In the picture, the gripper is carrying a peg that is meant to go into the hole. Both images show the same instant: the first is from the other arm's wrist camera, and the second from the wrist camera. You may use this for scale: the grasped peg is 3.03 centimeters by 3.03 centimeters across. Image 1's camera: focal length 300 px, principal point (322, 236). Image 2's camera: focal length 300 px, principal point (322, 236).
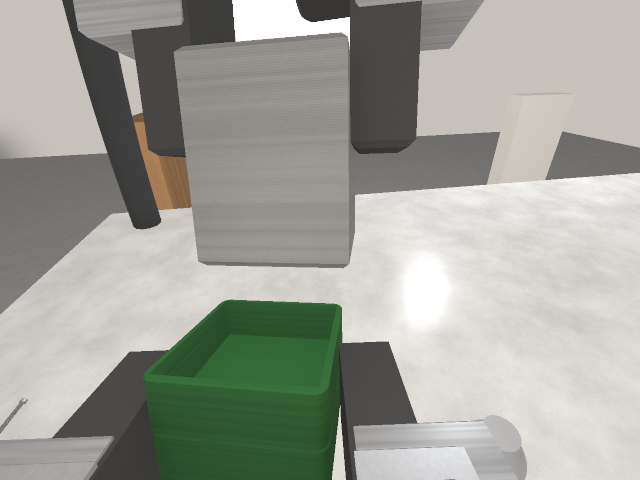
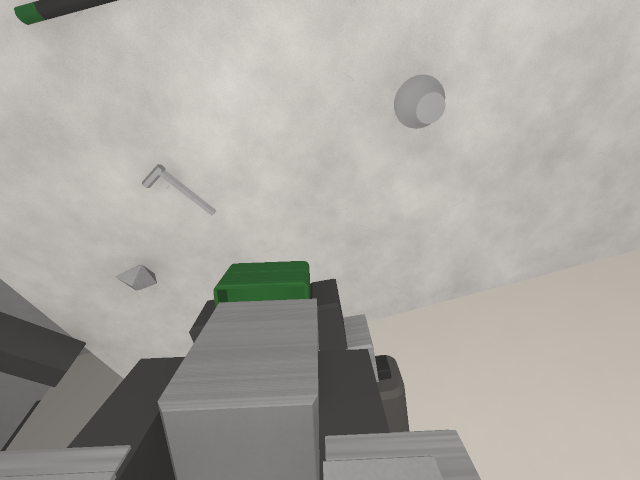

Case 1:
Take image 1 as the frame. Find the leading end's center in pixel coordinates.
(290, 248)

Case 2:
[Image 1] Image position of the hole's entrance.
(260, 333)

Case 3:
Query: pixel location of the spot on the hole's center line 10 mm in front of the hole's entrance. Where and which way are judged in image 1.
(257, 293)

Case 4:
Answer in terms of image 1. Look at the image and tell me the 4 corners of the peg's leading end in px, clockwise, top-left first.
(207, 265), (255, 236), (350, 237), (343, 268)

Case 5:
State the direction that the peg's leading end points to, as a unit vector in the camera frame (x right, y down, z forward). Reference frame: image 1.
[0.02, 0.98, 0.21]

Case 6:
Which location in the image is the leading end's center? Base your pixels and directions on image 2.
(272, 340)

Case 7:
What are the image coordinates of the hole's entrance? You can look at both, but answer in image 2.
(264, 326)

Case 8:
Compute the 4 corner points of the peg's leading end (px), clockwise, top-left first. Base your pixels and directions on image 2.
(224, 303), (313, 300), (316, 373), (234, 377)

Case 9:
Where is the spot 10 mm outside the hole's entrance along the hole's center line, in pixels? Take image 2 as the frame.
(259, 341)

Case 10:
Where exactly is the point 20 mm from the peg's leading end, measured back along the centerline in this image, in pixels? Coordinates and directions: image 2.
(262, 386)

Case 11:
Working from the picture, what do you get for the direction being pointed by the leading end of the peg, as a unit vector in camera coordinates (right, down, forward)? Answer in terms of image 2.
[-0.02, -0.28, 0.96]

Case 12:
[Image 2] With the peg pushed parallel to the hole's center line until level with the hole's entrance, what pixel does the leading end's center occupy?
(279, 310)

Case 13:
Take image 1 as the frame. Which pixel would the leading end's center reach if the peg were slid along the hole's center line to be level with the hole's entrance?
(293, 320)

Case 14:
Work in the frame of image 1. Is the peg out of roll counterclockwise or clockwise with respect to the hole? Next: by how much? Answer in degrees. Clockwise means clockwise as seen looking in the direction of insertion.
0°

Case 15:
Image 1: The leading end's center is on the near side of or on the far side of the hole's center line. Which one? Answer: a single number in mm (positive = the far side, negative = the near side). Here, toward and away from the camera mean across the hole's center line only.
4.4

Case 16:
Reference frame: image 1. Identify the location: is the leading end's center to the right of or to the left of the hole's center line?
right
